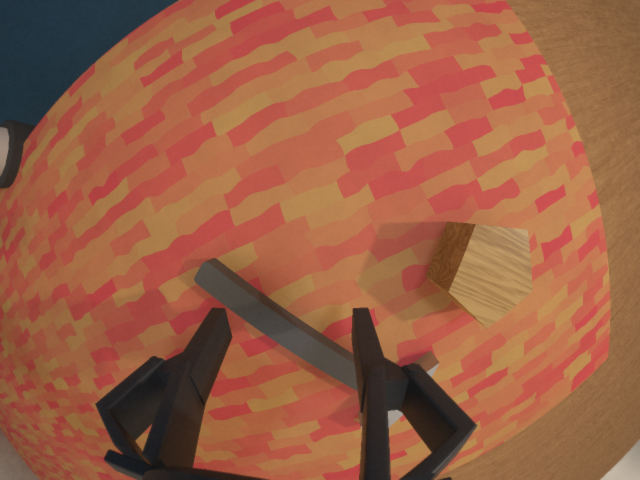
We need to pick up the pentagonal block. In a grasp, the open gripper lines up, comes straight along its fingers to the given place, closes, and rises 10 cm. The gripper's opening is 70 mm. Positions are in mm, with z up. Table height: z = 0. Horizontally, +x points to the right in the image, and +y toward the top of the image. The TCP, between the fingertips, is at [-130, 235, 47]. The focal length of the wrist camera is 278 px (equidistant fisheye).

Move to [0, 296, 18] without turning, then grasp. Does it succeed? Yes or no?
Yes

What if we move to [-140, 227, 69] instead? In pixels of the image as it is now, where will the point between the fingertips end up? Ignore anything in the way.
[265, 355]

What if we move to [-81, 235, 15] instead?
[368, 306]

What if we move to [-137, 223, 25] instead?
[282, 328]

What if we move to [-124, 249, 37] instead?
[300, 295]

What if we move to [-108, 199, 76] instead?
[328, 408]

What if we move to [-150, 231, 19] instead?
[264, 312]
